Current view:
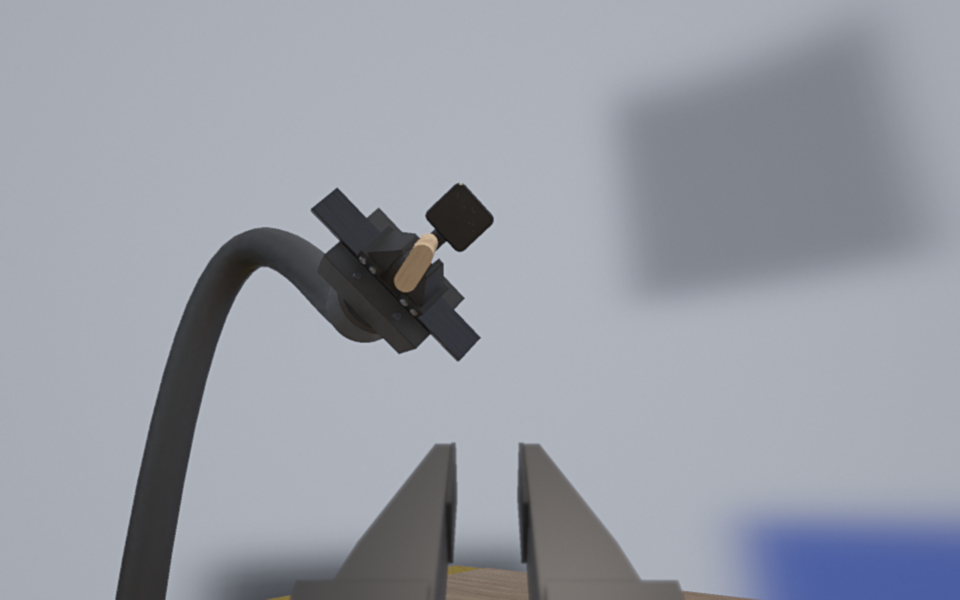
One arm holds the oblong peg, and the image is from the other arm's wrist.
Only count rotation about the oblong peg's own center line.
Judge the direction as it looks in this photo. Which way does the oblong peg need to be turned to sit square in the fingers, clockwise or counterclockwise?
clockwise
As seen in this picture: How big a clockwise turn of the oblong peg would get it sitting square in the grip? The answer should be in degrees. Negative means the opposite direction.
+14
